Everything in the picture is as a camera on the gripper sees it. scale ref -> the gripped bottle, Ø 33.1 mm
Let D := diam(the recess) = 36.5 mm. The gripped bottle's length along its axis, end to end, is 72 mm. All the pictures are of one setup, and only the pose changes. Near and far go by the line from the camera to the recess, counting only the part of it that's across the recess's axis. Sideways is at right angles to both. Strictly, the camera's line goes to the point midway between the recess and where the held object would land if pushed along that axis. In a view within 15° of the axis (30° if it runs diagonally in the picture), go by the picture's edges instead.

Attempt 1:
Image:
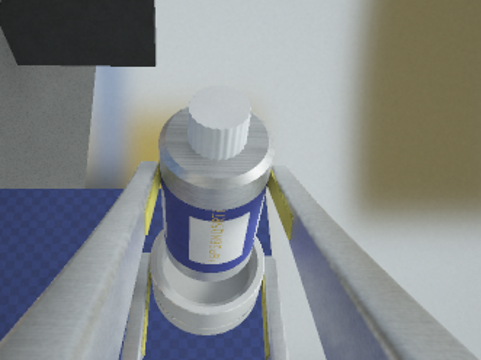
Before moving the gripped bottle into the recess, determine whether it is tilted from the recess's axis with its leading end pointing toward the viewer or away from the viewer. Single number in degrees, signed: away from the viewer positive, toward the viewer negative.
0
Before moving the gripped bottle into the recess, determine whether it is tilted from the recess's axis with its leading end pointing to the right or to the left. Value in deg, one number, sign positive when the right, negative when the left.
0
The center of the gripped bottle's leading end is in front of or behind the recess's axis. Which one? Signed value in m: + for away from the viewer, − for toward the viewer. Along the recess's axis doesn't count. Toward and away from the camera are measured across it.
0.0000
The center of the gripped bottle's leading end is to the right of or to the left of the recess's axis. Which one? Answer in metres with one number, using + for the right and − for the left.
0.0000
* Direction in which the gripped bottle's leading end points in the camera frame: [-0.02, 0.62, 0.78]

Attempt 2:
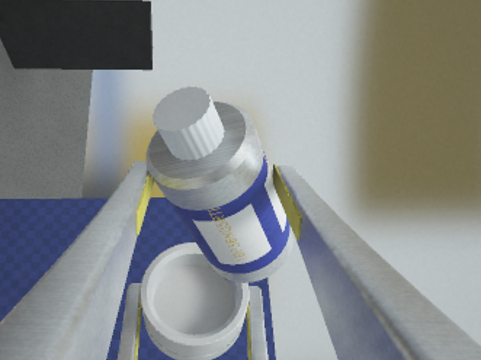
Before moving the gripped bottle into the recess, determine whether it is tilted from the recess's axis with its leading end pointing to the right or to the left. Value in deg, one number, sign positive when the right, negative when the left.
21
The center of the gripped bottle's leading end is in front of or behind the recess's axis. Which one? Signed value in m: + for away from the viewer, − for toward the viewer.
0.0073
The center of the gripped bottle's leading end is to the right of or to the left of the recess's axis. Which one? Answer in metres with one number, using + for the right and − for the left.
0.0194
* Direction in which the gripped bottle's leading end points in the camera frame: [0.33, 0.62, 0.71]

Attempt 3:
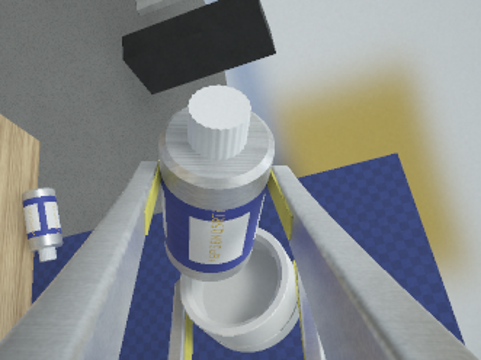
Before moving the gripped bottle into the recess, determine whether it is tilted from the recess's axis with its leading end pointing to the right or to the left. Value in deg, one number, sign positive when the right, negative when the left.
-21
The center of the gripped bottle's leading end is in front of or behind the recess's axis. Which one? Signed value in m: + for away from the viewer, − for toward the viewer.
0.0077
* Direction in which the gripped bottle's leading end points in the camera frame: [-0.02, 0.62, 0.78]

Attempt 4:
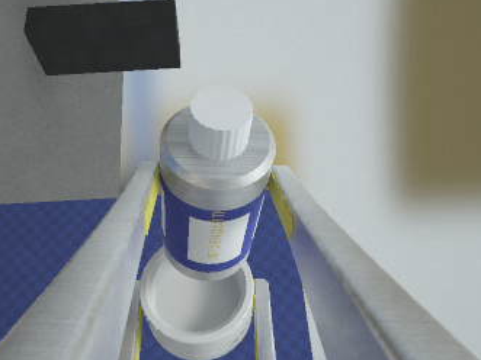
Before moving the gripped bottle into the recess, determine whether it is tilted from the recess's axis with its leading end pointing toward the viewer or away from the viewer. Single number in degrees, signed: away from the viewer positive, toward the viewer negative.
1
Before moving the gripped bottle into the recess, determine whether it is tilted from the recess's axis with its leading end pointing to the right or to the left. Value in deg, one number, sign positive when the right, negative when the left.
-6
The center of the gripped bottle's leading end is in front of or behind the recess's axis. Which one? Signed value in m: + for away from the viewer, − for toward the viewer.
0.0081
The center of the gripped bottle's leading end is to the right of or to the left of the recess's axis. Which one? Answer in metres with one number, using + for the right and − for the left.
0.0064
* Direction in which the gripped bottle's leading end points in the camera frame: [-0.04, 0.62, 0.79]

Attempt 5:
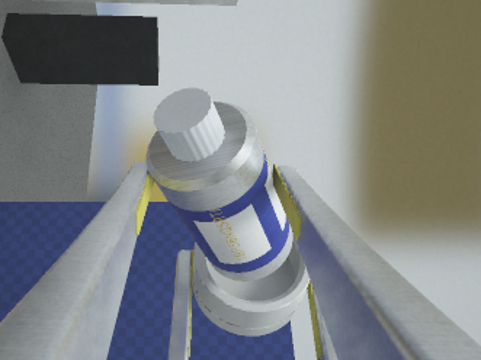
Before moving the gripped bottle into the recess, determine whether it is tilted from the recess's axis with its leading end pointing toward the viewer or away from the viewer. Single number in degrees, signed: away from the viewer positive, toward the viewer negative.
6
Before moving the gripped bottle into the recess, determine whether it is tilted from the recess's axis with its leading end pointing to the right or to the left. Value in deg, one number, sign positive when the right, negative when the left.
19
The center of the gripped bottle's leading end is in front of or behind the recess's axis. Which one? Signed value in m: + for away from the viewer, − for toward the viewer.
0.0005
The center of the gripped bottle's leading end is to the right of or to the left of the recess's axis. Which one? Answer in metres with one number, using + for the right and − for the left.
-0.0022
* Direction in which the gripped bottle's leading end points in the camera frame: [0.33, 0.60, 0.73]

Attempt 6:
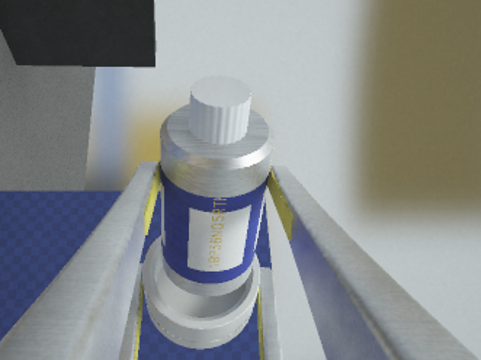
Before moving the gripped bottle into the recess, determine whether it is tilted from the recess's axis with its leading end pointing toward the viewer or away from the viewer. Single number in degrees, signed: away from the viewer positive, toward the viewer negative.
-11
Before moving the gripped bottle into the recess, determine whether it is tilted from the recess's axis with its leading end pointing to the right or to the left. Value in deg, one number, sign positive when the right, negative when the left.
0
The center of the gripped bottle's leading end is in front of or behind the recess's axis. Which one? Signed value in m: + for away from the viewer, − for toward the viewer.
-0.0019
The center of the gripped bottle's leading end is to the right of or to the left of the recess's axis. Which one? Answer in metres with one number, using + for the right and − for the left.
0.0018
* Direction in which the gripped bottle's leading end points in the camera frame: [-0.04, 0.76, 0.64]

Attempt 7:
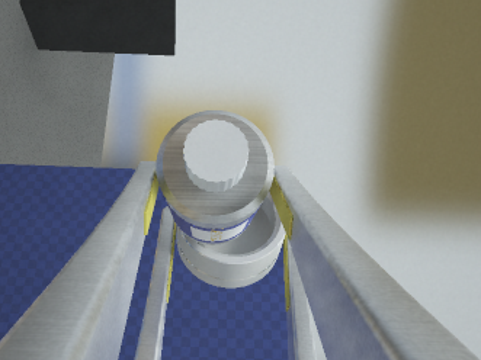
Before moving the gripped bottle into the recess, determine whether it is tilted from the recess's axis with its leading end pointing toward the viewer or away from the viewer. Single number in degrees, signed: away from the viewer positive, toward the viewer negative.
22
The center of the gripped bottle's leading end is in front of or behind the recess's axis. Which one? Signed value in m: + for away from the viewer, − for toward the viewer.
-0.0011
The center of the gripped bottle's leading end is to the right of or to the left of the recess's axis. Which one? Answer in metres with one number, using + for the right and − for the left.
-0.0083
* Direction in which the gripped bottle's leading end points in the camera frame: [0.02, 0.26, 0.96]

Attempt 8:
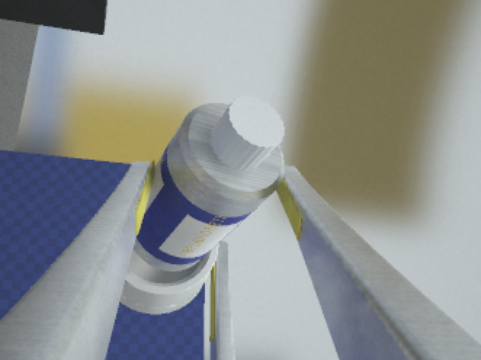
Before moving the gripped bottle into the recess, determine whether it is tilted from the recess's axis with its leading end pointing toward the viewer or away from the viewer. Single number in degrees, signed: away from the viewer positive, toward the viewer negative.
0
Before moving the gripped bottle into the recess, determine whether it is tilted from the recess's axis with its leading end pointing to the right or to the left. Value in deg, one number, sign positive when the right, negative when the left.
-11
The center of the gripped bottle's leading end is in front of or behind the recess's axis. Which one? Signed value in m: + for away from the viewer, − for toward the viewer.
-0.0008
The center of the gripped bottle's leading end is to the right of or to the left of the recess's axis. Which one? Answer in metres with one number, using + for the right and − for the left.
0.0010
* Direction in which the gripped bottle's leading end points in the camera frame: [-0.38, 0.50, 0.78]
